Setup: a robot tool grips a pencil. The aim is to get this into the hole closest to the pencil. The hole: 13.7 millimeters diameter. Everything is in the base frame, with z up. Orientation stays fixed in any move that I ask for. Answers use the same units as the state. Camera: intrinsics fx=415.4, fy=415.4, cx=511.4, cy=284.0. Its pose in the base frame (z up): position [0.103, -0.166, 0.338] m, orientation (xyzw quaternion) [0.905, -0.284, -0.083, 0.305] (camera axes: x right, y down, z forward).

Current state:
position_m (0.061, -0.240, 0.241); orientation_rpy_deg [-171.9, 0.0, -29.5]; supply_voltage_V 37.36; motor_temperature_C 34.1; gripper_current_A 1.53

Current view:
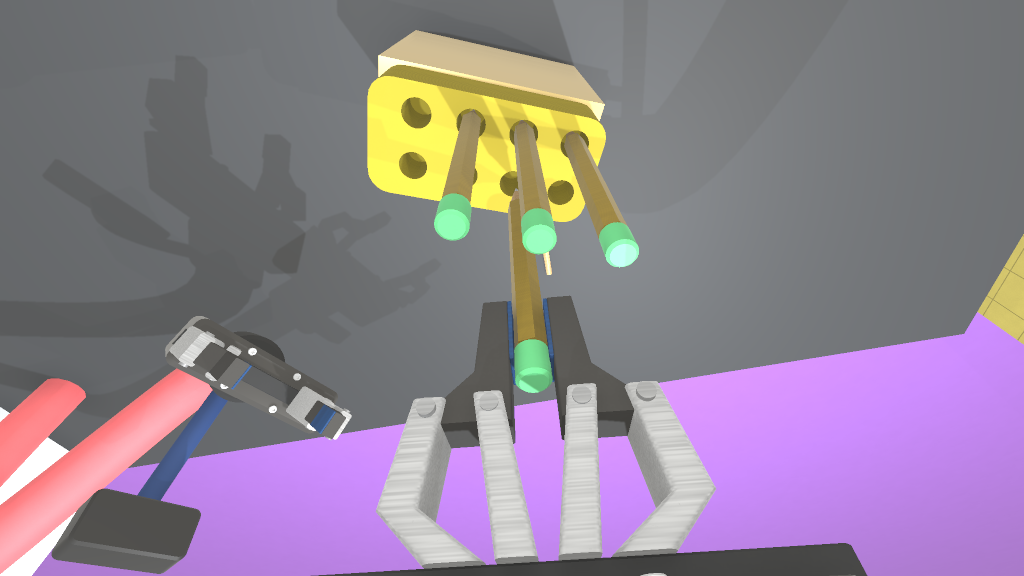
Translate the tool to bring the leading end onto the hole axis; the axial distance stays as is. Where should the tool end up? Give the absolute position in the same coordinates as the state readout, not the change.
(0.060, -0.239, 0.241)

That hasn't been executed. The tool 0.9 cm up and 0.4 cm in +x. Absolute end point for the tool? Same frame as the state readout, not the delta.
(0.065, -0.240, 0.250)
